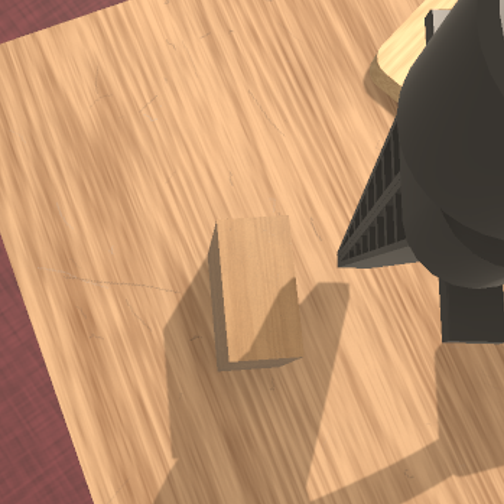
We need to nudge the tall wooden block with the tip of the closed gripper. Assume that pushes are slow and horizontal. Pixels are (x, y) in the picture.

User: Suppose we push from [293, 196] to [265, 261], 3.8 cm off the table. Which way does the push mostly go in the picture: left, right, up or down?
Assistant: down

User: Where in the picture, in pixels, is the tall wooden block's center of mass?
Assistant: [250, 299]

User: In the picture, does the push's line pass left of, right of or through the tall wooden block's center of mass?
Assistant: Through it

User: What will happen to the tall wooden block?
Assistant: It slides along with almost no turn.
